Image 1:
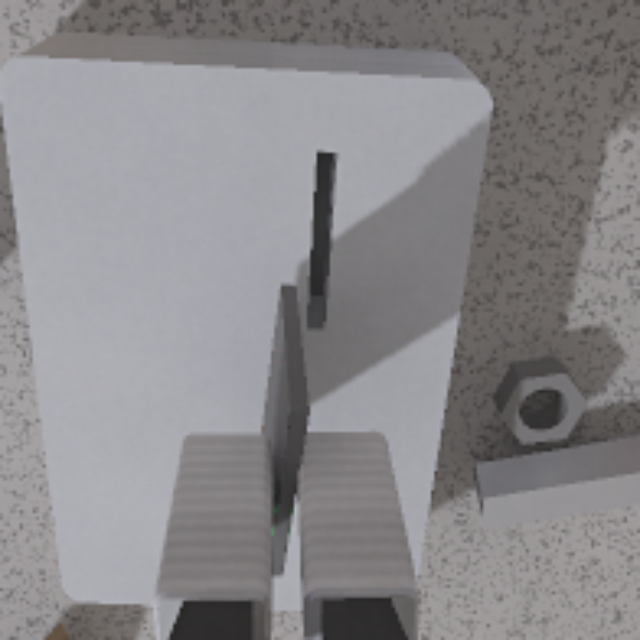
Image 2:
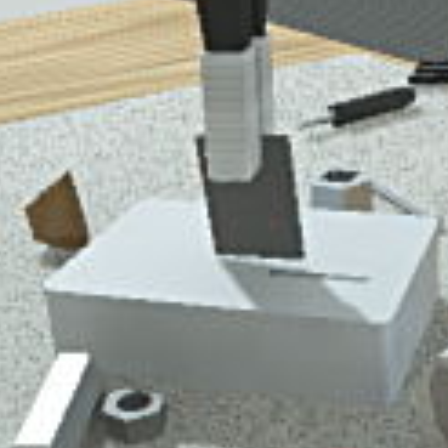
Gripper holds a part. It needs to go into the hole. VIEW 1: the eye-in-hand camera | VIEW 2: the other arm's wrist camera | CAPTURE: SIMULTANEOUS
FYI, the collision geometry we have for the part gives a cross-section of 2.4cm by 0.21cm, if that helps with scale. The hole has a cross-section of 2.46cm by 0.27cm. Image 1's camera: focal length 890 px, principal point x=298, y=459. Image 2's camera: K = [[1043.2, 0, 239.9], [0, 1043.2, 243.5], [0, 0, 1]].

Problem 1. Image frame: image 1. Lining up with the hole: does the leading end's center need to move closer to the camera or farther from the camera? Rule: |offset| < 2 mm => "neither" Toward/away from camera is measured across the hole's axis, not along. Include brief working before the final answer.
Image 1: leading end at x=277, y=361, hole at x=321, y=245
Image 2: leading end at x=259, y=256, hole at x=318, y=275
Let g be the gap along the axis, d the offset away from image 1's camera, and s the offset to the right in image 1
s ≈ -5.9 mm
In image 1 it looks 15.7 mm out along the axis: 0.33 g + 0.94 d + 0.07 s = 15.7
In image 2 it looks 5.7 mm out along the axis: 0.9 g + 0.11 d - 0.42 s = 5.7
Solving: g = 1.6 mm, d = 16.6 mm
So: closer

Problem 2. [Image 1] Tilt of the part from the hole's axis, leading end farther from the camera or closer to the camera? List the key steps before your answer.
Leading end at x=277, y=361
30 mm back along its center line: x=285, y=489
If it were straight, that would be at x=271, y=478
The difference has a component of 11.5 px farther from the camera
At about 7.16 px/mm, that's 11.5 / 7.16 = 1.6 mm
Its rear end leans asin(1.6 / 30) = 3° that way, so its leading end points closer to the camera
So: closer

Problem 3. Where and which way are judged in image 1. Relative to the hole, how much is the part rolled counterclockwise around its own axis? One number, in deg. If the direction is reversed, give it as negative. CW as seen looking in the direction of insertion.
-5

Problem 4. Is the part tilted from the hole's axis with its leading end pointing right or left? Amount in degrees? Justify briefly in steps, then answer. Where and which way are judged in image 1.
Leading end at x=277, y=361
30 mm back along its center line: x=285, y=489
If it were straight, that would be at x=271, y=478
The difference has a component of 13.7 px right
At about 8.72 px/mm, that's 13.7 / 8.72 = 1.6 mm
Its rear end leans asin(1.6 / 30) = 3° that way, so its leading end points left
So: 3° left

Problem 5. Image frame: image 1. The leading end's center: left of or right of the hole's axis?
left

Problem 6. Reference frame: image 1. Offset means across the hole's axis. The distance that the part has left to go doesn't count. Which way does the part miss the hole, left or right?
left

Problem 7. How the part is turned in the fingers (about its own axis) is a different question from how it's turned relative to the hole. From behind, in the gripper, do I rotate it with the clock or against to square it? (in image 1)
against

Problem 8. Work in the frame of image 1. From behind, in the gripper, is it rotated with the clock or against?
with
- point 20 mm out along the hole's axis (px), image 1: x=324, y=304
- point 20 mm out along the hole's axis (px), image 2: x=314, y=198
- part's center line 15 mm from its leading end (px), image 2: x=251, y=201
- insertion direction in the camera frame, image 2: [0.08, 0.91, 0.40]
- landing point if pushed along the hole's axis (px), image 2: x=260, y=261
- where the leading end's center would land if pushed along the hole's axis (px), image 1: x=278, y=356
